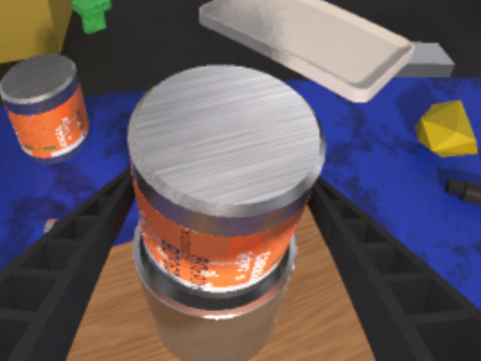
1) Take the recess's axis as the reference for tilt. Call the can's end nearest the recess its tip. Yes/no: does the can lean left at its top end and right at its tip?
no

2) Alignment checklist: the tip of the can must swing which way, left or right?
right

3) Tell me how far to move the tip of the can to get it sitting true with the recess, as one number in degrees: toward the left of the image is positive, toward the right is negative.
-3°

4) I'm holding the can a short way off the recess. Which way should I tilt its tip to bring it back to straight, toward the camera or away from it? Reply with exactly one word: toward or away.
toward

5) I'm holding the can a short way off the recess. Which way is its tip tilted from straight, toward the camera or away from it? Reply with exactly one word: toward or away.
away

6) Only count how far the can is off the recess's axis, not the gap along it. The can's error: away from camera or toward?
Away from the camera.

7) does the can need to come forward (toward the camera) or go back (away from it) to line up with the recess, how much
forward, 2 mm

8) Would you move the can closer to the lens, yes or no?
Yes
